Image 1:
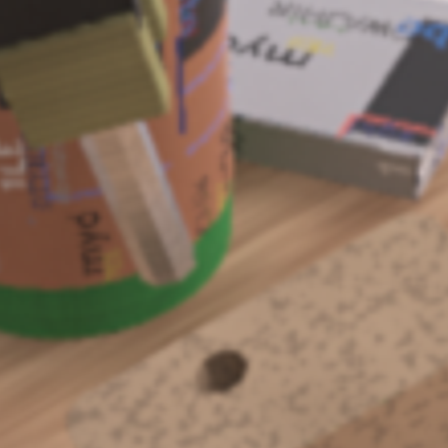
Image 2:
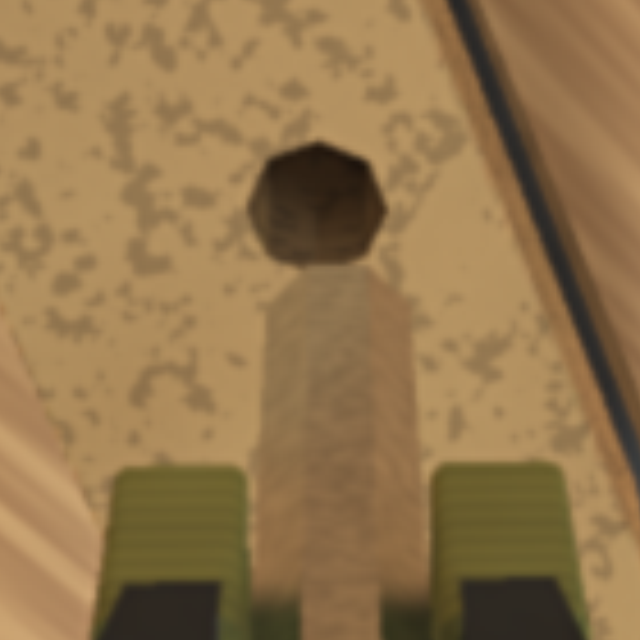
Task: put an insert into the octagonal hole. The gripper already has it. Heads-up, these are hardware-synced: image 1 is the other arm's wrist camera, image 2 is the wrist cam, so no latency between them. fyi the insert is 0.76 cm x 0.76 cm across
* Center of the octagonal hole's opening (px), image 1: (221,371)
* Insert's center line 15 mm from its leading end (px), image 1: (134,184)
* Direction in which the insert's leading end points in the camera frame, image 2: [-0.03, -0.30, 0.95]
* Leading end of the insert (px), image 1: (168,264)
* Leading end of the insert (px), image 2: (338,331)
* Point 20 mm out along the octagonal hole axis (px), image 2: (314,325)
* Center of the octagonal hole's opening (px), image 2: (317,208)
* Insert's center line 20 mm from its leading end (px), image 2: (339,501)
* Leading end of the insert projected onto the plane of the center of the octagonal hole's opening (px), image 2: (338,200)
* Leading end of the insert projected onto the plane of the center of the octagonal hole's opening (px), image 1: (218,365)
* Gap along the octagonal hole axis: 22.1 mm
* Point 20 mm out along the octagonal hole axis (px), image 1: (176,281)
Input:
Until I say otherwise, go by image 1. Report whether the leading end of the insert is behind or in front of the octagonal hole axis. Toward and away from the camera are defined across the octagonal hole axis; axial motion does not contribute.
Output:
Behind
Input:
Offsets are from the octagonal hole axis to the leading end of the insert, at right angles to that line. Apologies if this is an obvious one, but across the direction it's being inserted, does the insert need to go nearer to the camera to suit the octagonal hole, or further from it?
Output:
nearer
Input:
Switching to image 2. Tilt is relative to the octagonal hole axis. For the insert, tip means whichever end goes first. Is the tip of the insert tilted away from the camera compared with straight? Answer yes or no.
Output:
no
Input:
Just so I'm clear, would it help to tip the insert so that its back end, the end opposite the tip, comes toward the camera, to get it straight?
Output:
Yes
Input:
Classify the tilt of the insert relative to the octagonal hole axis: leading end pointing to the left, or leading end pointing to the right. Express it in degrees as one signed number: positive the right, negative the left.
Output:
0
